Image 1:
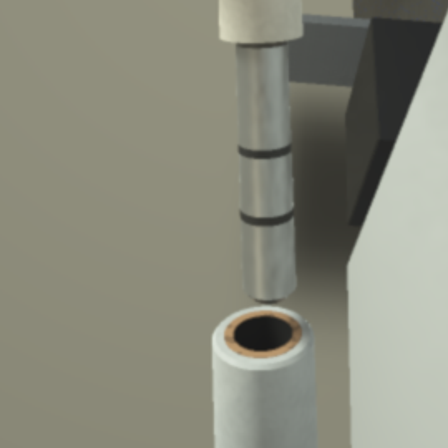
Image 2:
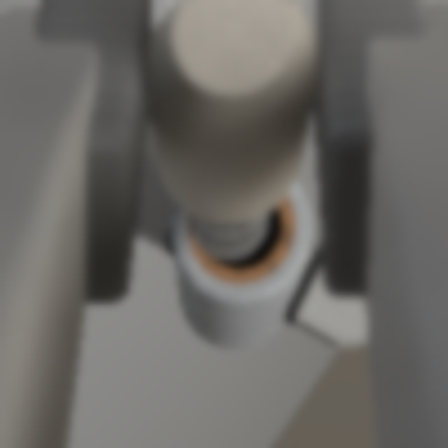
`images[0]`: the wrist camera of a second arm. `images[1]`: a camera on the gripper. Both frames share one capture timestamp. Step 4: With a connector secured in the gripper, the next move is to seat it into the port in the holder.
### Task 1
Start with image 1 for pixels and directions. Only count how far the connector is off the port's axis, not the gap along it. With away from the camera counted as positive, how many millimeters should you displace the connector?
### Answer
-0.8 mm

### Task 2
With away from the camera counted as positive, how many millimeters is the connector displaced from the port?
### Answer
0.8 mm

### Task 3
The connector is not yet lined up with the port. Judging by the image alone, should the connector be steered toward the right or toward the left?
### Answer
Toward the left
